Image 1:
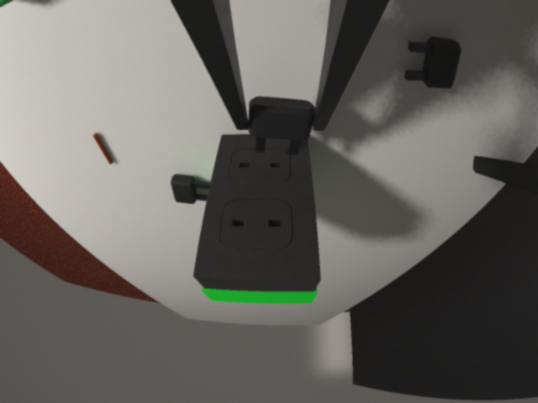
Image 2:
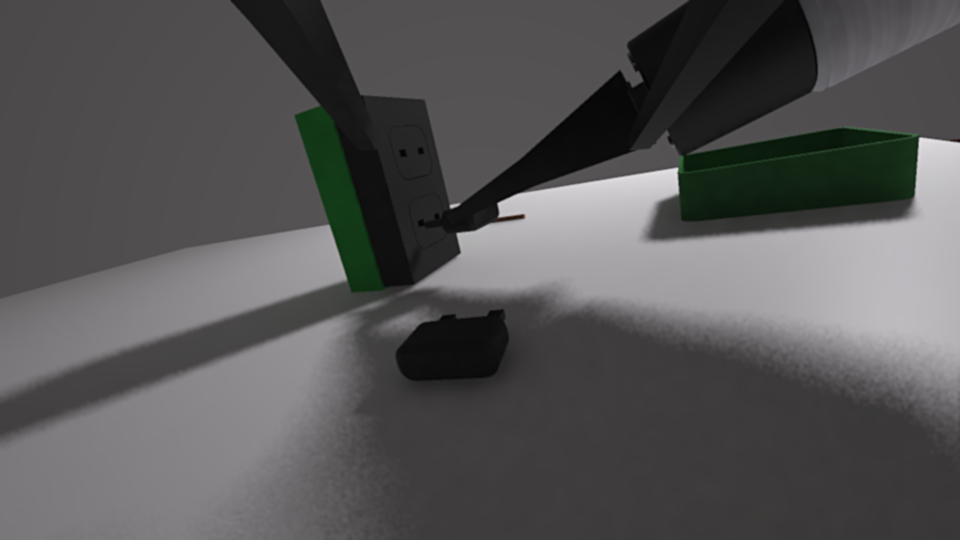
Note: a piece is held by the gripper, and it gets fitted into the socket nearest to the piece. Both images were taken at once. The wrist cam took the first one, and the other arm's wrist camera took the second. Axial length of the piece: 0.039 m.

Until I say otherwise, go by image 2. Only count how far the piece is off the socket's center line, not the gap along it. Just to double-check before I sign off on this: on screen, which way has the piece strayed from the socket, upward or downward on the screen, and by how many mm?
Downward, 1.2 mm
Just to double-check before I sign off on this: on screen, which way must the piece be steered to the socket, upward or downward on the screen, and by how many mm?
Upward, 1.2 mm
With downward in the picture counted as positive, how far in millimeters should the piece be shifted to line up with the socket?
-1.2 mm
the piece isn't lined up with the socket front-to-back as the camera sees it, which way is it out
forward, toward the camera
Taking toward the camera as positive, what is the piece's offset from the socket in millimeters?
11.8 mm
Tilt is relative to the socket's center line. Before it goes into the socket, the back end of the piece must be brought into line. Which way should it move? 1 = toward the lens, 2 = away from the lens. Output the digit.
2
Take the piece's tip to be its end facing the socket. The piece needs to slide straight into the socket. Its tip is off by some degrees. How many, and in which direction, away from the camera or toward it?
5 degrees, away from the camera.
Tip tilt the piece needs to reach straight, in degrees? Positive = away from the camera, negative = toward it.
-5°
